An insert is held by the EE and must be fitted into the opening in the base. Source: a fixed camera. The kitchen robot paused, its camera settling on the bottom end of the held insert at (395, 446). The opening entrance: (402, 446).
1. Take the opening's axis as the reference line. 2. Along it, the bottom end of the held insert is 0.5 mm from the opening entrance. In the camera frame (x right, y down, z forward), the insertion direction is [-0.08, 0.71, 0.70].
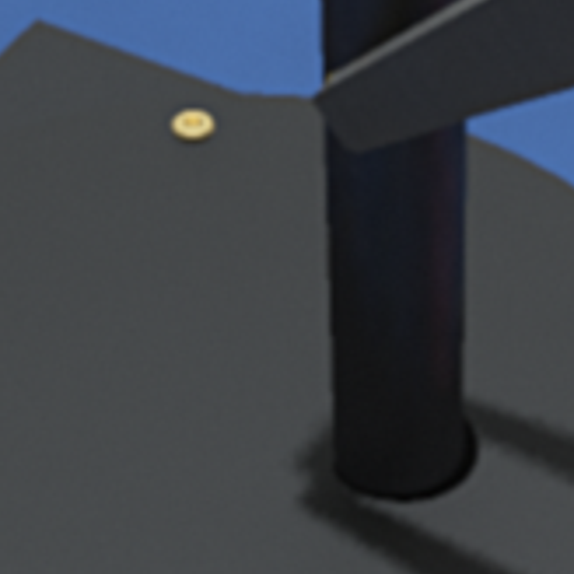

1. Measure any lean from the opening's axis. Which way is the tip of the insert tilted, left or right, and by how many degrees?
Right, 2 degrees
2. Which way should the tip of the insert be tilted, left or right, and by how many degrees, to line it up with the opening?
Left, 2 degrees
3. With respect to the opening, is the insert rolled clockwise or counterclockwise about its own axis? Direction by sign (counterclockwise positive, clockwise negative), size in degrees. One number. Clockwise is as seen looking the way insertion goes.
-3
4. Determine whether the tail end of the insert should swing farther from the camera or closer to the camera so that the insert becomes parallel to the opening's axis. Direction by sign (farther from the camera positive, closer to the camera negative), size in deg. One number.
-3
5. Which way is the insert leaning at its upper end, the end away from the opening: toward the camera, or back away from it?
Back away from it
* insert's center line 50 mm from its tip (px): (392, 95)
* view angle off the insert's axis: 47°
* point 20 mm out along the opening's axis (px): (407, 320)
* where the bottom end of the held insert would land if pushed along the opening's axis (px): (395, 450)
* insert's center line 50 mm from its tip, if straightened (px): (407, 109)
